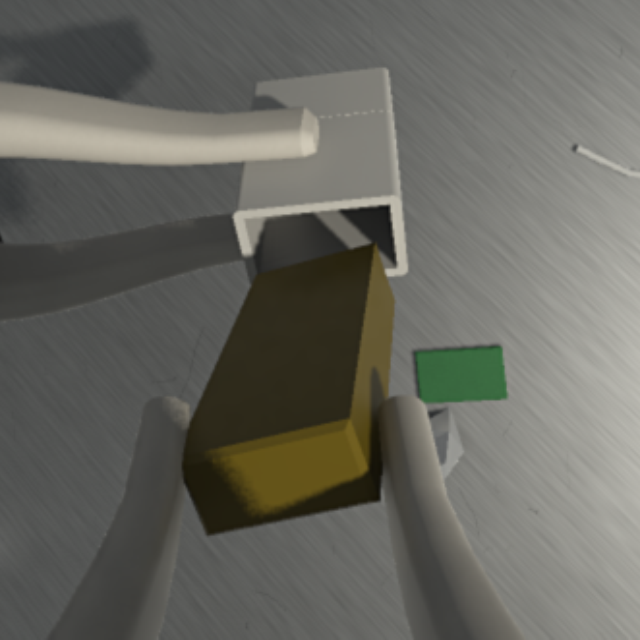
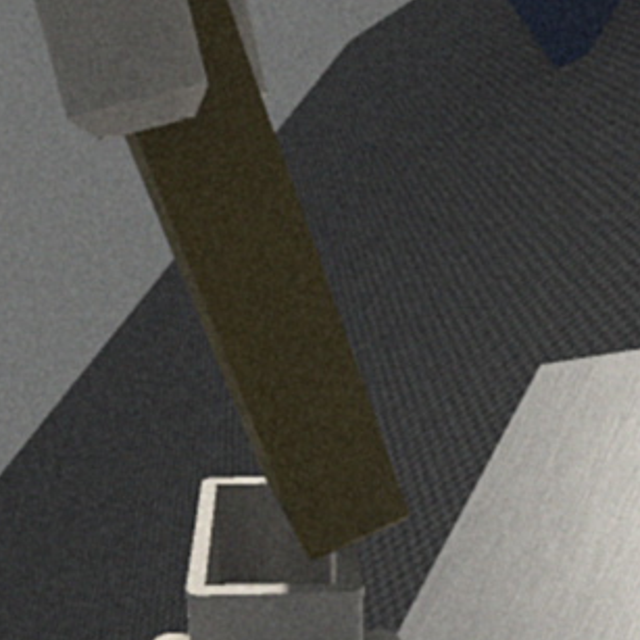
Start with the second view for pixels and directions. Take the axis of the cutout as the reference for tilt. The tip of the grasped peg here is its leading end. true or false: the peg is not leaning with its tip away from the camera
false
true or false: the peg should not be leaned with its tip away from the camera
true
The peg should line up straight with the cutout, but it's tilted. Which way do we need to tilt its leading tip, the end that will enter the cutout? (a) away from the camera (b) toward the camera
b
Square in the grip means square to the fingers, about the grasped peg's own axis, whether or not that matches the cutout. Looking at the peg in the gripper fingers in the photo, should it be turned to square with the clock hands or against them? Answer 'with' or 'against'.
with
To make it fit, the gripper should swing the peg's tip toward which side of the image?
Left
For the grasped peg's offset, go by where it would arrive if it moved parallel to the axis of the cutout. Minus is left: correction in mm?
-7 mm
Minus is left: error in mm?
7 mm
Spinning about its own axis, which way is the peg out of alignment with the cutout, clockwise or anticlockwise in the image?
It's out anticlockwise.
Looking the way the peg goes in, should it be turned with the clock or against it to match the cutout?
With it
